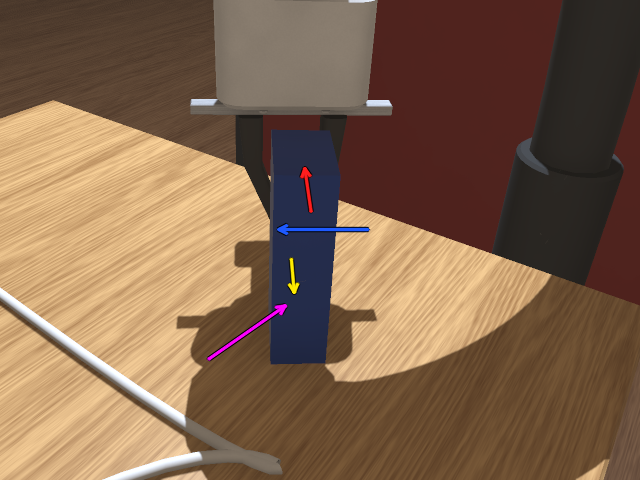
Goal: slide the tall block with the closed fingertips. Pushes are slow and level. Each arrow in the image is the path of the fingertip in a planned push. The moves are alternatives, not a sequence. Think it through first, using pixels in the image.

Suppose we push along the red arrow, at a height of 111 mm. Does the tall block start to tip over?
Center of mass: (299, 250)
Path: (311, 211) to (304, 168)
The push is 111 mm up, and the edge of the base is 25 mm past the center of mass.
Tipping takes table friction over about 0.2, and most tables have more.
Answer: Yes

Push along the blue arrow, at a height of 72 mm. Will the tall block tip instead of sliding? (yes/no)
Center of mass: (299, 250)
Path: (367, 229) to (278, 229)
The push is 72 mm up, and the edge of the base is 15 mm past the center of mass.
Tipping takes table friction over about 0.2, and most tables have more.
Answer: yes
